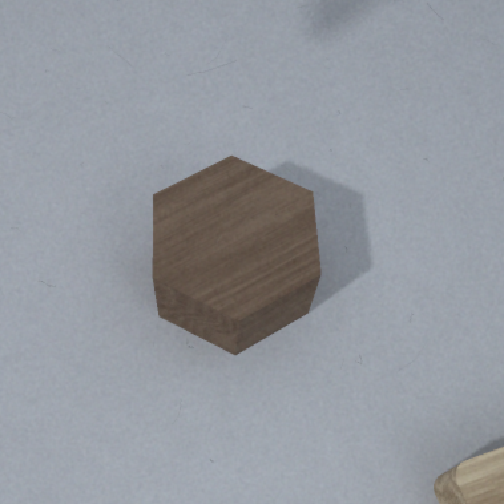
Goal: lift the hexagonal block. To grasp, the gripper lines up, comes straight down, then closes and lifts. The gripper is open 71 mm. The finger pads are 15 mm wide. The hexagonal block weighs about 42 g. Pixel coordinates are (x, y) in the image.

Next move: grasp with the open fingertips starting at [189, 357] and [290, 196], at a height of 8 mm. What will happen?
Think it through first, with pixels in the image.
Way in: clear.
The fingers overlap it by 22 mm from their tips.
Width at the pads: 51 mm
Once gripped, the pads press on it head-on.
Weight: about 42 g
Center of mass: [233, 256], 4 mm horizontally from the middle of where it's gripped
The pads can hold that.
Answer: It's held firmly, and lifts cleanly.
